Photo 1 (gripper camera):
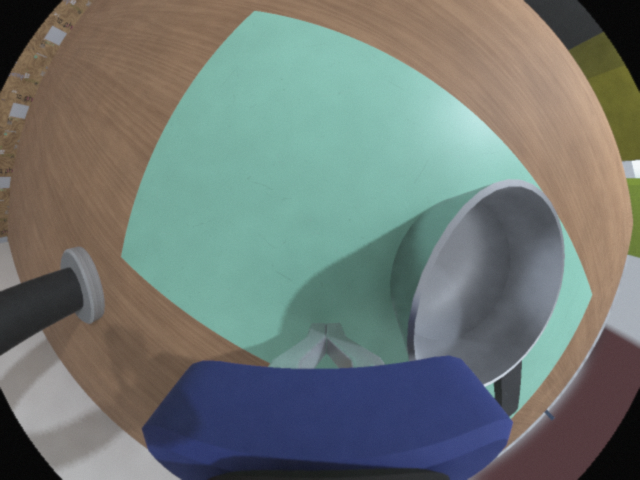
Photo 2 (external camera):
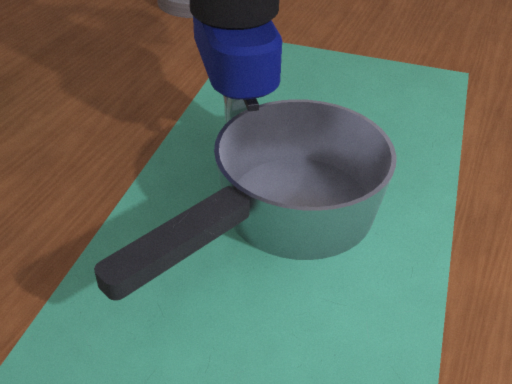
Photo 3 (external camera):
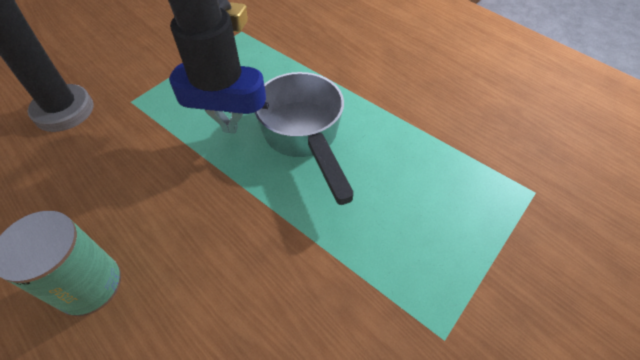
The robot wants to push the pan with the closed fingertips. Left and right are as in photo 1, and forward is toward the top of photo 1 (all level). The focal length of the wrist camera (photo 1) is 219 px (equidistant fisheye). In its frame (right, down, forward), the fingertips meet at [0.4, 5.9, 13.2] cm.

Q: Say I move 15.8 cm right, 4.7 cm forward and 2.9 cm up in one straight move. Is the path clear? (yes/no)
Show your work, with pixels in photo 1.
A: Path of the gripper's tip: [326, 332] to [547, 264]
Height above the table: 1.3 cm to 4.2 cm
After 1.3 cm, a finger hits the pan at [408, 354].
Answer: no

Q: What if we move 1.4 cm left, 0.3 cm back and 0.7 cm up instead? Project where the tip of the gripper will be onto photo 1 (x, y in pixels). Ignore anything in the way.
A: [303, 341]
